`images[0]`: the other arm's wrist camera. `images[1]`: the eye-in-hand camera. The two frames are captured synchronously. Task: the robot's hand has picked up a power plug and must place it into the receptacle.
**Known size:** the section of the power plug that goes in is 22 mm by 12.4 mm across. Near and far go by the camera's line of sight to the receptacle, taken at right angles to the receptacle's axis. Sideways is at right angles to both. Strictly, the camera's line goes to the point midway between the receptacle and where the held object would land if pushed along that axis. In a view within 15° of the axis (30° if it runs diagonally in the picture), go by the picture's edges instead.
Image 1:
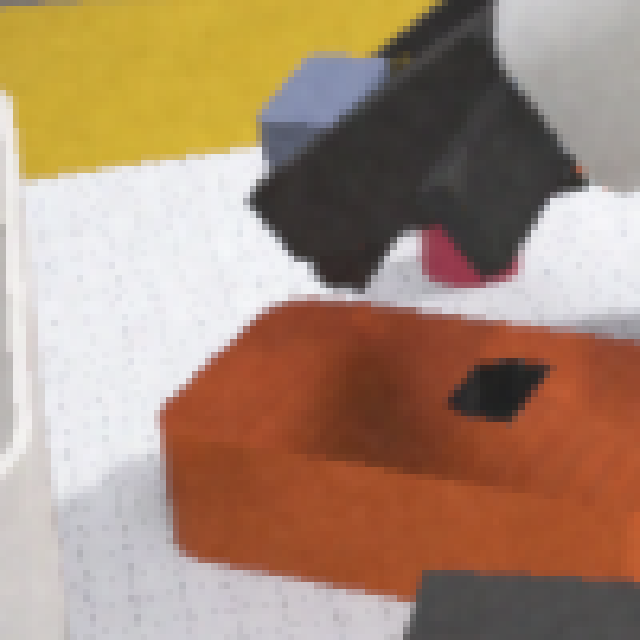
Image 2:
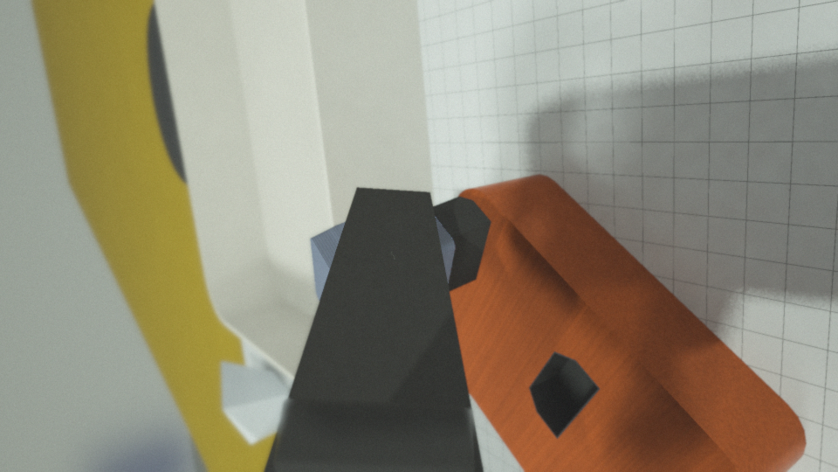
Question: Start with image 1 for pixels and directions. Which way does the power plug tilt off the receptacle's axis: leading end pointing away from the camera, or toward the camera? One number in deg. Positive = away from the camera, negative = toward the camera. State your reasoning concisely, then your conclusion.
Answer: If it were straight, the power plug would be seen about 66° from end-on
It's seen about 55° from end-on
Its rear end leans 66 - 55 = 11° toward the camera, so its leading end points away from the camera
So: 11

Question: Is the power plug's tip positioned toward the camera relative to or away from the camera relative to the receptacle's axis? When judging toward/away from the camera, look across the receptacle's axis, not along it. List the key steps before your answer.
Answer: Image 1: leading end at (357, 256), receptacle at (497, 388)
Image 2: leading end at (469, 234), receptacle at (558, 392)
Let g be the gap along the axis, d the offset away from image 1's camera, and s the offset to the right in image 1
s ≈ -24.5 mm
In image 1 it looks 25.8 mm out along the axis: 0.88 g + 0.47 d + 0.02 s = 25.8
In image 2 it looks 0.3 mm out along the axis: 0.76 g - 0.5 d - 0.41 s = 0.3
Solving: g = 10.7 mm, d = 35.8 mm
So: away

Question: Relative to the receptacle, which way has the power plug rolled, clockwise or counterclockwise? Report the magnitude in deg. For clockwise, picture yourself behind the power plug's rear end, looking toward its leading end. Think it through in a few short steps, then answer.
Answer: Across its leading end, its midline runs from (327, 253) to (386, 259)
Matched to the receptacle, that would run from (327, 253) to (387, 259)
So it's rolled about 1° clockwise
So: clockwise, 1°

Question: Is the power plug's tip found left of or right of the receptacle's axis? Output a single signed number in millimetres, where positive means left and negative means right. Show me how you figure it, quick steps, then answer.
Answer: Leading end at (357, 256), receptacle at (497, 388)
Gap along the axis ≈ 10.9 mm
Pushed straight in, it lands at (360, 307)
Its miss has a component of 133.6 px left
Scale that way ≈ 5.46 px/mm
Offset = 133.6 / 5.46 = 24.5 mm
So: 24.5
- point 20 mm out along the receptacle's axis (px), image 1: (495, 284)
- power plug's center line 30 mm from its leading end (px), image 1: (329, 123)
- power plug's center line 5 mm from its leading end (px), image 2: (452, 241)
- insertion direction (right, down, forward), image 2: [0.81, -0.20, 0.55]
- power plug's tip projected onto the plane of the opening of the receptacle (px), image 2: (502, 225)
